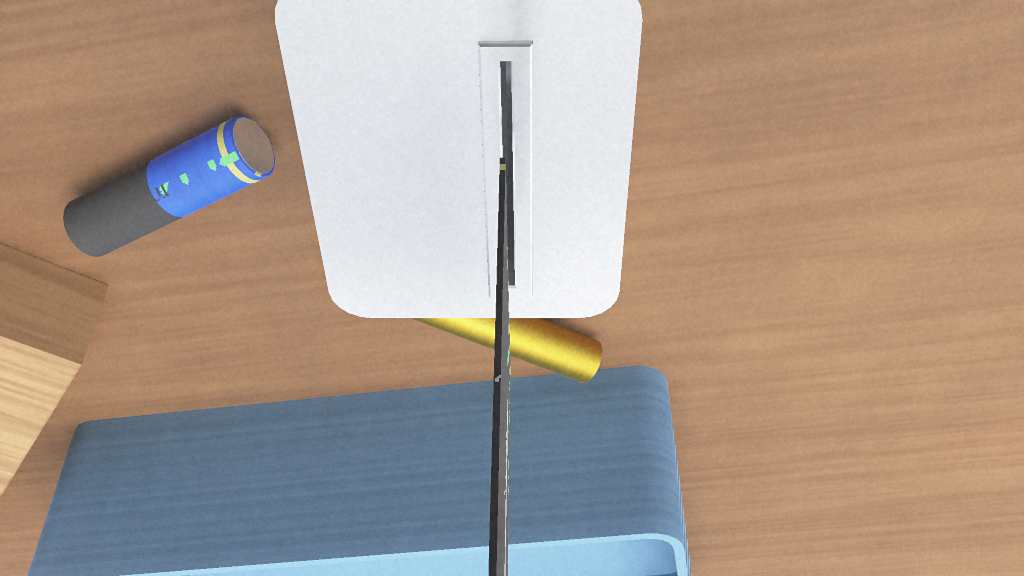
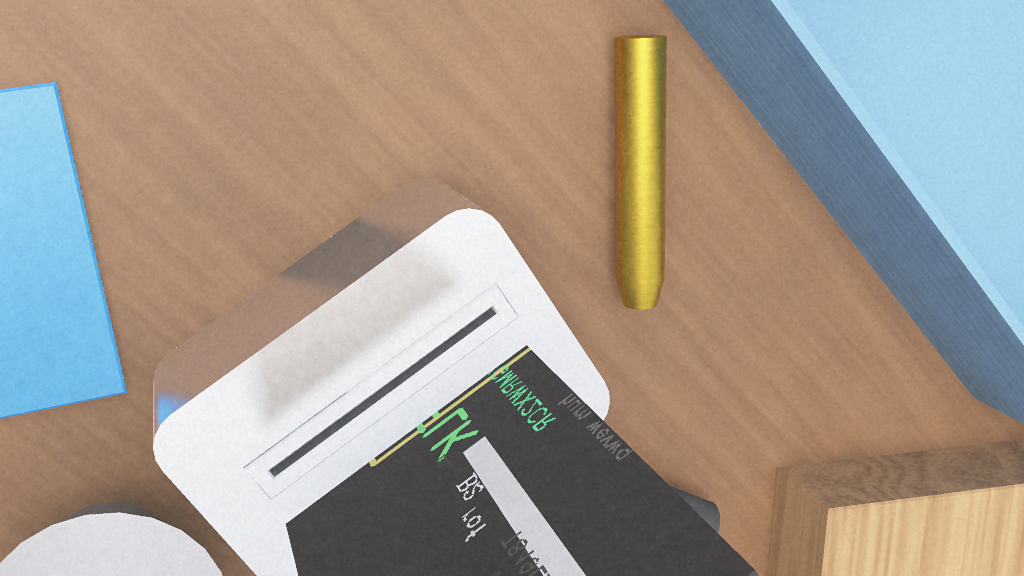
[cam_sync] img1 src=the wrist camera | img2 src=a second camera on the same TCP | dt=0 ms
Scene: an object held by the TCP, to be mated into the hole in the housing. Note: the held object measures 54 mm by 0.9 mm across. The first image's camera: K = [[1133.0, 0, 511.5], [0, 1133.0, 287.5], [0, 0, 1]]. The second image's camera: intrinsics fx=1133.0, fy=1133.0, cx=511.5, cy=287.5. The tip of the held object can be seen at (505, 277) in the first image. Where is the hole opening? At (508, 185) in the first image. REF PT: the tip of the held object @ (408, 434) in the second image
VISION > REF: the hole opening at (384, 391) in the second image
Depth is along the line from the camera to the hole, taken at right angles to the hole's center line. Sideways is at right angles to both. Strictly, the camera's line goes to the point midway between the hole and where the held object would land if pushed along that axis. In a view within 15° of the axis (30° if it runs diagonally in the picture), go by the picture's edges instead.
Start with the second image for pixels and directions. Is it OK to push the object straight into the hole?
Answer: Yes. It's lined up and straight, so slide it straight in.
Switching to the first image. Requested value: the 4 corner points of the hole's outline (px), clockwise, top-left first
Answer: (500, 65), (511, 65), (514, 285), (505, 285)
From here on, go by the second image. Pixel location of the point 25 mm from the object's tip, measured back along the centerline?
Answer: (440, 492)
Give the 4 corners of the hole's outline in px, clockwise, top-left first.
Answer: (271, 469), (490, 308), (495, 315), (277, 476)
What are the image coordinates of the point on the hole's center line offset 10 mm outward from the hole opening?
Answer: (394, 409)
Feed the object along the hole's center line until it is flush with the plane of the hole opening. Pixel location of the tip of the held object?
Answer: (384, 392)
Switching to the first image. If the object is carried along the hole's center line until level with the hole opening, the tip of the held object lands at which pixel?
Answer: (507, 185)
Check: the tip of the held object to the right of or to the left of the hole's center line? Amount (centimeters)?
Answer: 0.01 cm left
